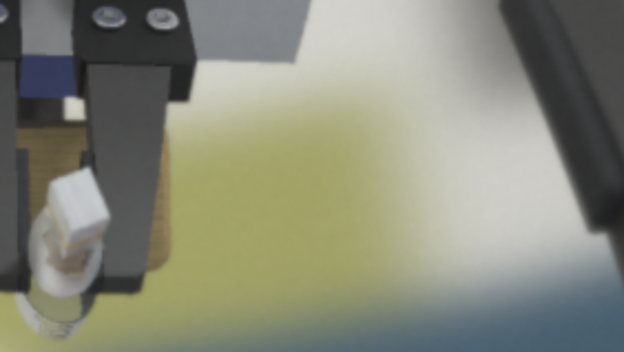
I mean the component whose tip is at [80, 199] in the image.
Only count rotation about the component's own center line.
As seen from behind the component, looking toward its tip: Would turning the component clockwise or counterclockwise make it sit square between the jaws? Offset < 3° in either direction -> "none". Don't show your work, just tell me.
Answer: counterclockwise

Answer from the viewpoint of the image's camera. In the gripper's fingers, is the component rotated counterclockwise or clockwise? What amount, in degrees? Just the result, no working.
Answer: counterclockwise, 23°

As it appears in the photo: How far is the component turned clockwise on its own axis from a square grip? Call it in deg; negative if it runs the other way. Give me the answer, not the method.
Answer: -23
